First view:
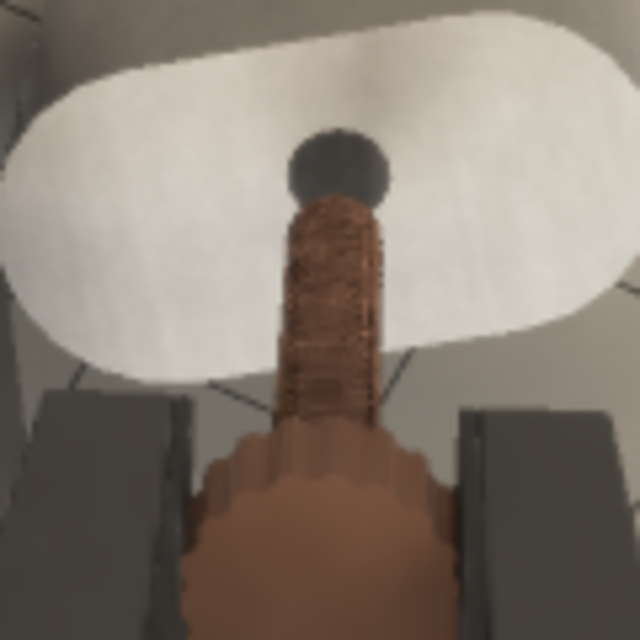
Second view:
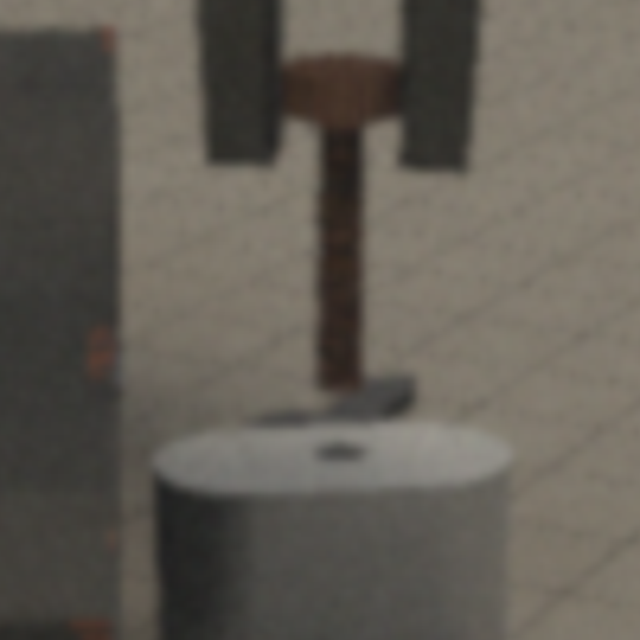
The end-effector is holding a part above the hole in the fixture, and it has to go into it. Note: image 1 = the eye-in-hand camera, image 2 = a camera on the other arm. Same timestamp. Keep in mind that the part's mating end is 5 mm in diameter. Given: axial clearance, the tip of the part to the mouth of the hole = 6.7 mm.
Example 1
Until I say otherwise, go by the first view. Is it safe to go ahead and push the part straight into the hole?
Yes. It's lined up and straight, so push it straight in.

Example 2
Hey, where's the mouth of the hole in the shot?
(338, 176)

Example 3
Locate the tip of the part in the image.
(334, 237)

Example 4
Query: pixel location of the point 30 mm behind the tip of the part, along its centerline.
(321, 573)

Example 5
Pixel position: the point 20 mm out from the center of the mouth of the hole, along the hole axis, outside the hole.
(331, 370)

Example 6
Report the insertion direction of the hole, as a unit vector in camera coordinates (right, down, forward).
[0.02, -0.34, 0.94]

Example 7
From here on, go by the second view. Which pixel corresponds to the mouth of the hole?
(340, 452)

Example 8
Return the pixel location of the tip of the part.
(339, 387)

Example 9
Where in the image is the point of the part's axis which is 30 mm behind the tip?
(341, 85)

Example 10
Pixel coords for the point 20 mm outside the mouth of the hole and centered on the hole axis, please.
(341, 255)

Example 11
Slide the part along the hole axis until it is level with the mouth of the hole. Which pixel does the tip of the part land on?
(339, 452)

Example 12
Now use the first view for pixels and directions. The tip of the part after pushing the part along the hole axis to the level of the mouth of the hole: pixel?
(336, 176)
